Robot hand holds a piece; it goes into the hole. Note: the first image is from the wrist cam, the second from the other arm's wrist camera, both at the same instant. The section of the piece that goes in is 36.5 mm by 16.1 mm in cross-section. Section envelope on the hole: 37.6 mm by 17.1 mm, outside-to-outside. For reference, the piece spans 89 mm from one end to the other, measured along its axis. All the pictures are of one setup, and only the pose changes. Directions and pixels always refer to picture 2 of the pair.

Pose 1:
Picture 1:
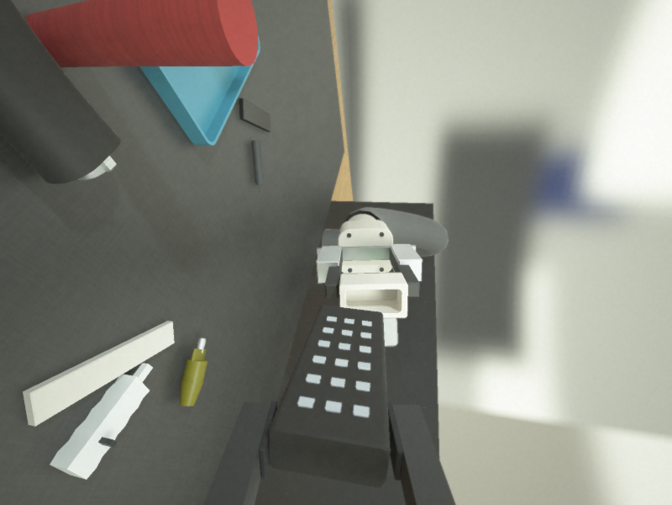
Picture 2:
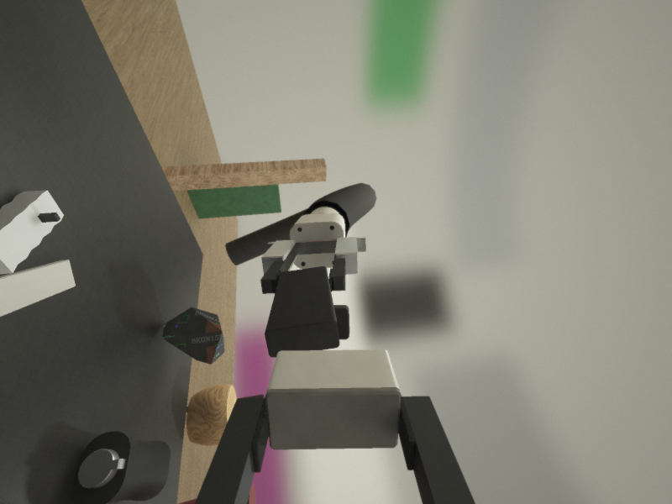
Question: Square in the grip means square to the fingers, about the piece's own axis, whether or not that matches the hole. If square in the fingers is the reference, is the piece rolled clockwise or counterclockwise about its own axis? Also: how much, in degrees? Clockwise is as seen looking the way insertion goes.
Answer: 3 deg clockwise
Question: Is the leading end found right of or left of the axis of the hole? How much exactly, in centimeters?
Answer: 1.5 cm left
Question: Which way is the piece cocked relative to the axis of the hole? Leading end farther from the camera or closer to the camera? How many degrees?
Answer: 1 deg closer

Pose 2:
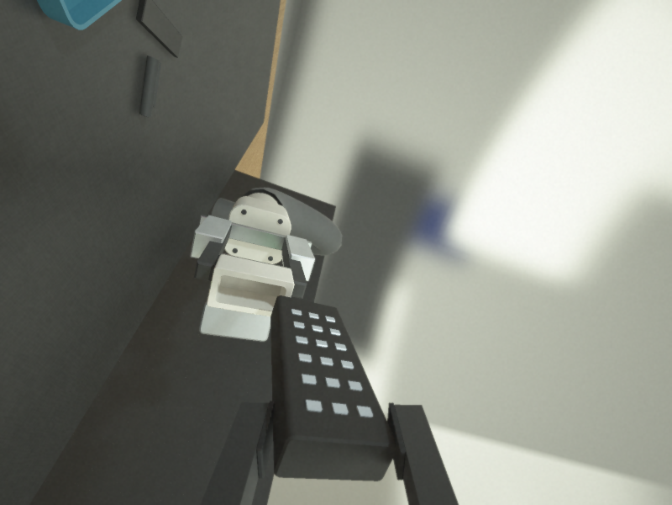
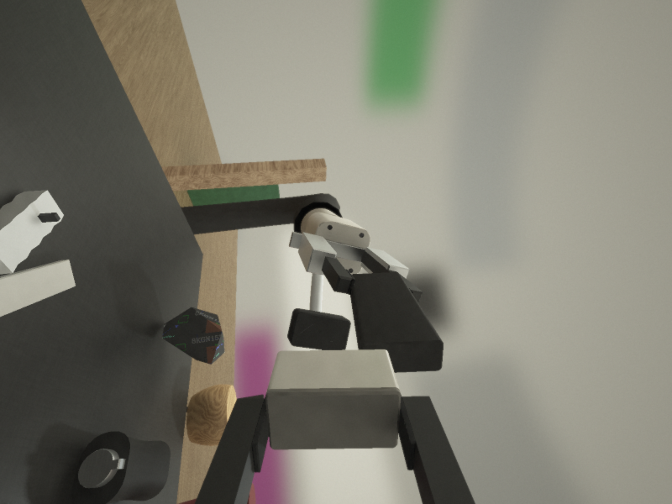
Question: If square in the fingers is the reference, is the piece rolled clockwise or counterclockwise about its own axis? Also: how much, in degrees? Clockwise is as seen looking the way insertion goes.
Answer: 19 deg clockwise
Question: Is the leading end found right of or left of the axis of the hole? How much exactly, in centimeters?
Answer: 3.0 cm right
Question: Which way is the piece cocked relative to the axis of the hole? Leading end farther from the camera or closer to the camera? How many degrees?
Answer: 0 deg

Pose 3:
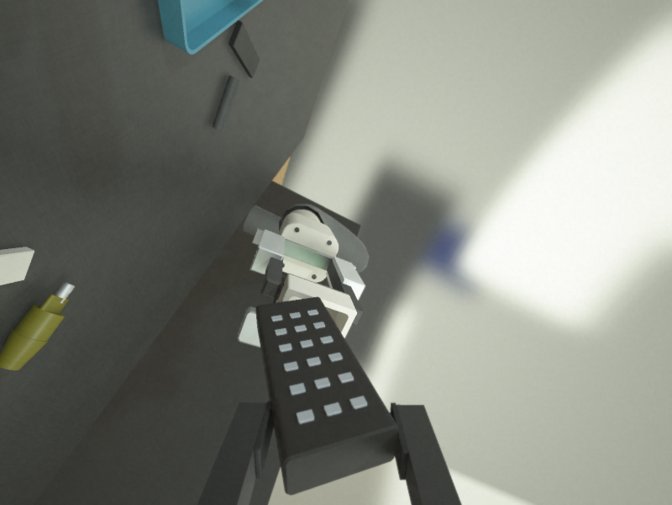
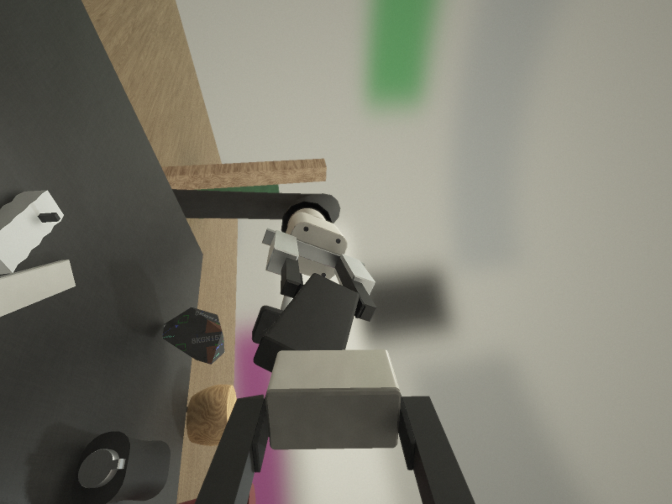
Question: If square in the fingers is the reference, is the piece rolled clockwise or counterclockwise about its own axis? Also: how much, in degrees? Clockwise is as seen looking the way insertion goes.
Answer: 0 deg
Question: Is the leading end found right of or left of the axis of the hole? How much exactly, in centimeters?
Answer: 1.6 cm left
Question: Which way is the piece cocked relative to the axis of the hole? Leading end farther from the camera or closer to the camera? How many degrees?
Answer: 1 deg closer

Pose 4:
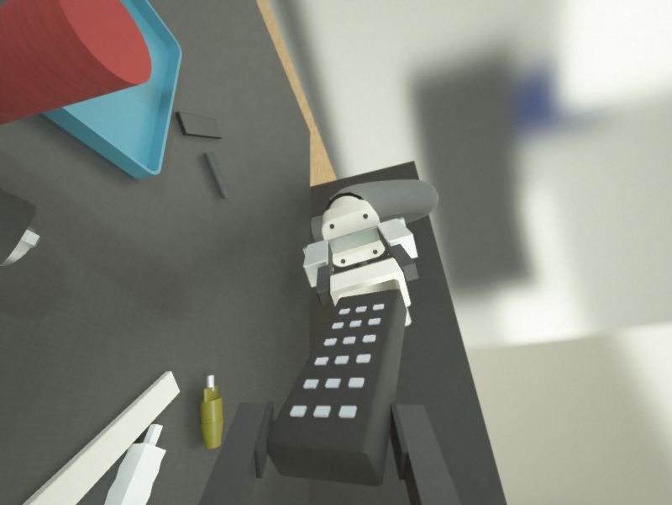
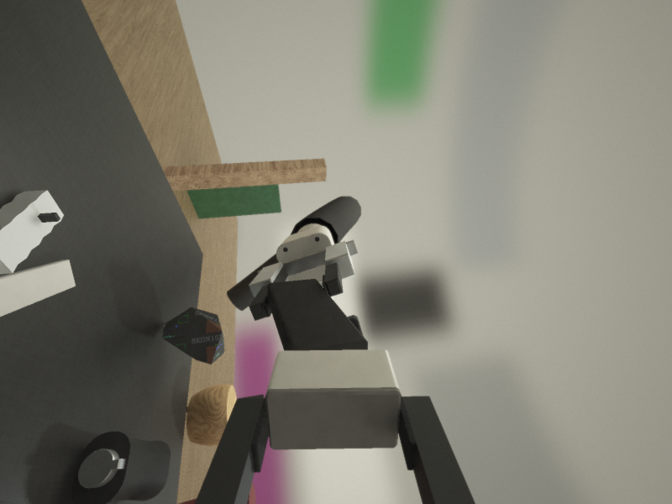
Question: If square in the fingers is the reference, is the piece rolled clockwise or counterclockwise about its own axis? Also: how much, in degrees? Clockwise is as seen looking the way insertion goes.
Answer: 21 deg counterclockwise
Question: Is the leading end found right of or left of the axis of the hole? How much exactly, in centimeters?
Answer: 0.0 cm
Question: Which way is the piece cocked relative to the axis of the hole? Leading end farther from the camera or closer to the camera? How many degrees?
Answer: 0 deg

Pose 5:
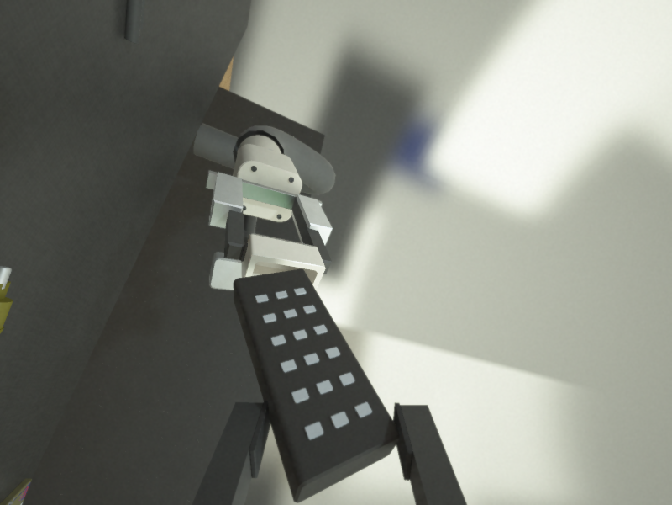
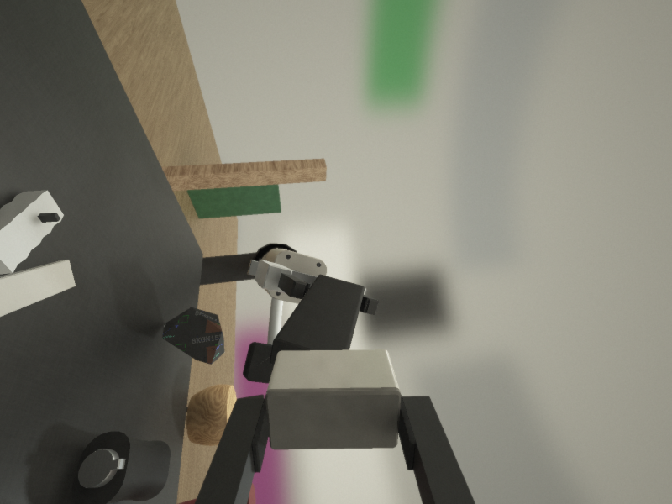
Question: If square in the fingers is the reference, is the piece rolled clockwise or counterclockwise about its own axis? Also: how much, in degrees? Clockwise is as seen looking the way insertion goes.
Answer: 11 deg clockwise
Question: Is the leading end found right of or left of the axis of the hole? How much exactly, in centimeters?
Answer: 1.2 cm left
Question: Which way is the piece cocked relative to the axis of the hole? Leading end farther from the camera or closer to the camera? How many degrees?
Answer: 1 deg farther

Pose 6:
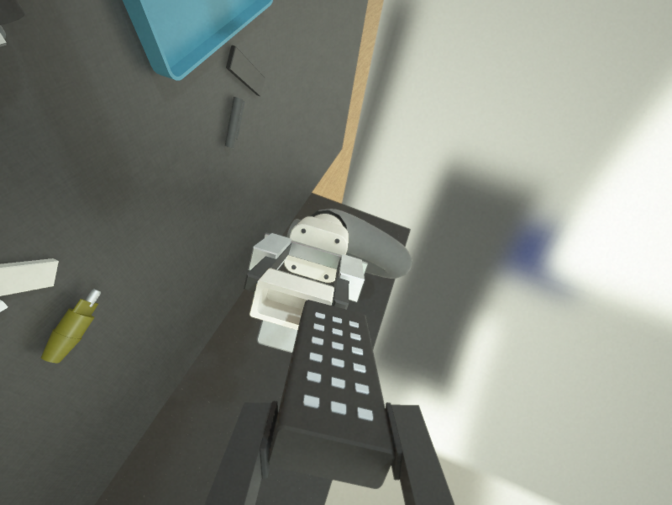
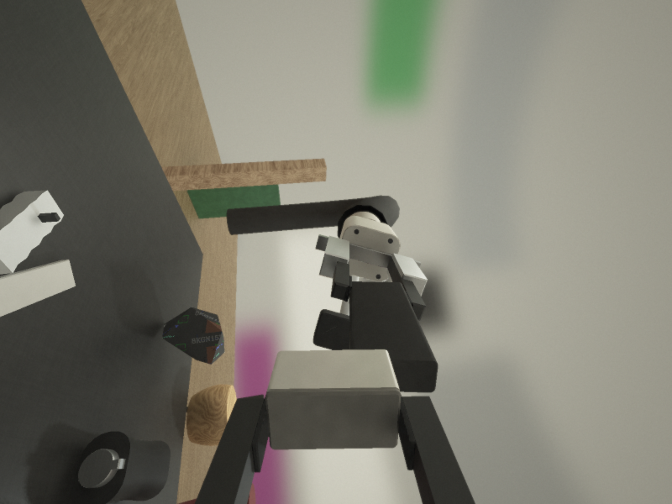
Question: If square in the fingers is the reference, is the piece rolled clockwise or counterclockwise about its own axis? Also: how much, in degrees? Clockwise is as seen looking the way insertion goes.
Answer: 15 deg clockwise
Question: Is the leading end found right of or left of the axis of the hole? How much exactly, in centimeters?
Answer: 2.5 cm right
